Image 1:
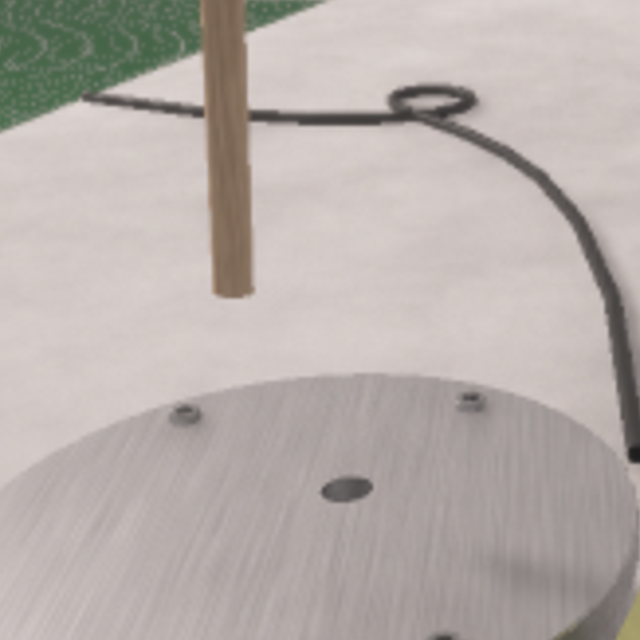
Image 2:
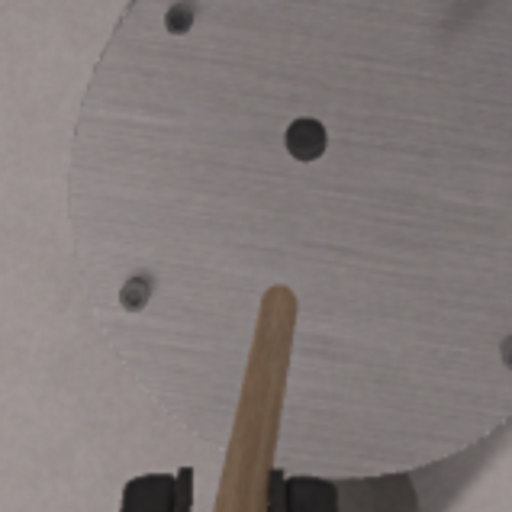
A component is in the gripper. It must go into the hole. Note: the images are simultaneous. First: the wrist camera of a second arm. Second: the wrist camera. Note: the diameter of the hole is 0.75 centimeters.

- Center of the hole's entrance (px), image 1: (346, 489)
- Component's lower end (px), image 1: (233, 292)
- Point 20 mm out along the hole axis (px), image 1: (330, 362)
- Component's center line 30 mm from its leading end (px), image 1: (225, 68)
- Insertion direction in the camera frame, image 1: [0.04, 0.90, 0.44]
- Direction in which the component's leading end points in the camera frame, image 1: [-0.05, 0.93, 0.35]
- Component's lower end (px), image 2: (279, 305)
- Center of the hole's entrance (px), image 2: (306, 139)
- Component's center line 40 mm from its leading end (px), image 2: (250, 455)
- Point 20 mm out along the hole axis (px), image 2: (308, 190)
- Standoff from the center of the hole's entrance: 0.0300 m
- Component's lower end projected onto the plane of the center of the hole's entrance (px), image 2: (280, 211)
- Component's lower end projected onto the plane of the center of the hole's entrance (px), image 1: (263, 484)
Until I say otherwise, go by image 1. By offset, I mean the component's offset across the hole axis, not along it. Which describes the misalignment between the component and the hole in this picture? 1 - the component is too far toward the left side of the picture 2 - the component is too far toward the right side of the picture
1
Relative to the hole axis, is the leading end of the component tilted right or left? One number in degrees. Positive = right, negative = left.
-6.3
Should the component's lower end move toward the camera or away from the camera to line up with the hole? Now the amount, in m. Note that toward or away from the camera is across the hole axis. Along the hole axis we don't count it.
Toward, 0.0053 m
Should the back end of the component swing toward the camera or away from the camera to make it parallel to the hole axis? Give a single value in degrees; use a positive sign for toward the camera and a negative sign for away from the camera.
+4.0
